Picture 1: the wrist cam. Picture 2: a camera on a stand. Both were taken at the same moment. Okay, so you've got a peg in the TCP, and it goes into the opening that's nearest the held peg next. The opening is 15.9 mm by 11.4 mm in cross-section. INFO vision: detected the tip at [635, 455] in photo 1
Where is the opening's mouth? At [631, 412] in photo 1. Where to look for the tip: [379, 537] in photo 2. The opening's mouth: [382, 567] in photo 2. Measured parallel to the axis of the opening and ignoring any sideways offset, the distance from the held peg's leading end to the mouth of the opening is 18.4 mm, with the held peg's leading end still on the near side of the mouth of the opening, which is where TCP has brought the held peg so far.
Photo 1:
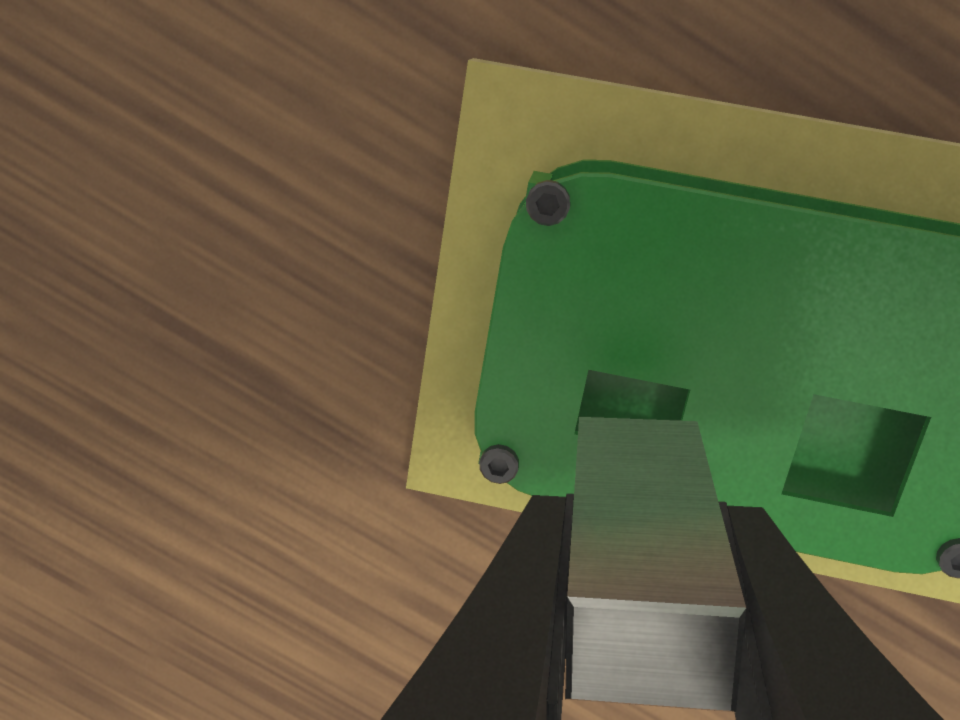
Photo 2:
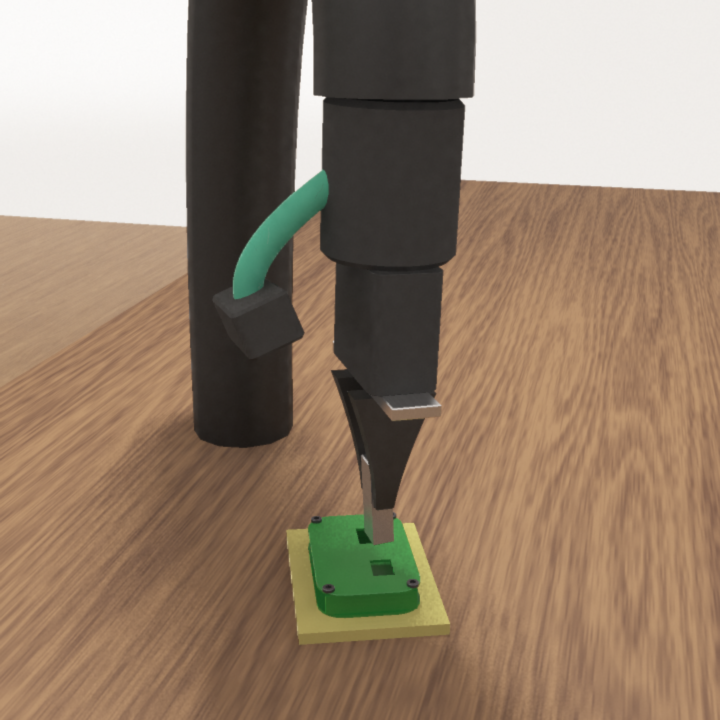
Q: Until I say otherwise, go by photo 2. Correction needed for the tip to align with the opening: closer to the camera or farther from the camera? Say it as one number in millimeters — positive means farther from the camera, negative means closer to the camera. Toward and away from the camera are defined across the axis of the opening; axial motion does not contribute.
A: 0.4

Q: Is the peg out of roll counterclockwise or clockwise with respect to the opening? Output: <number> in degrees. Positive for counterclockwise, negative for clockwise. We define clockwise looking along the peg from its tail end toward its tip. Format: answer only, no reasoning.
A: 10

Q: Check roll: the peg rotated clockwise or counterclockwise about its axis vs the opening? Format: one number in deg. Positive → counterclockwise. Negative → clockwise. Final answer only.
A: 10

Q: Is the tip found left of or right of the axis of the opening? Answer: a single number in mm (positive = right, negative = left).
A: -1.8

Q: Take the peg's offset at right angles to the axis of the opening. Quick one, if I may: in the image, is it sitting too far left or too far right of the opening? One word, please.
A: left

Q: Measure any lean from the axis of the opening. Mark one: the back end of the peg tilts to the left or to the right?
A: left

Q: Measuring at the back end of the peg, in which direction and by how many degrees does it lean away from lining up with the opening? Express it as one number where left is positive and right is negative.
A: +3°

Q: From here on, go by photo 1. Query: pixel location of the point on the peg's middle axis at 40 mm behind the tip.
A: [650, 625]

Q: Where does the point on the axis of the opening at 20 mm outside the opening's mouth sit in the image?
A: [634, 472]

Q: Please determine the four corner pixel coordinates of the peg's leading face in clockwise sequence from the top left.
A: [583, 419], [691, 423], [687, 490], [581, 485]

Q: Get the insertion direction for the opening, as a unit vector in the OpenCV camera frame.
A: [0.13, -0.36, 0.93]

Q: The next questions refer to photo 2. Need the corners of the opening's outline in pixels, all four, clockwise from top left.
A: [369, 560], [390, 559], [395, 574], [373, 576]

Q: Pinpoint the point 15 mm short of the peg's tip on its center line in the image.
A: [378, 511]

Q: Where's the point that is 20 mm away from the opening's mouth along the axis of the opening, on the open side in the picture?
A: [382, 533]

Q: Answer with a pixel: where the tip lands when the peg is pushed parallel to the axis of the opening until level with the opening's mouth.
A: [378, 567]

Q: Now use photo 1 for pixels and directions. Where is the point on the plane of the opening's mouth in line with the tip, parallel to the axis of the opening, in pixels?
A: [632, 401]
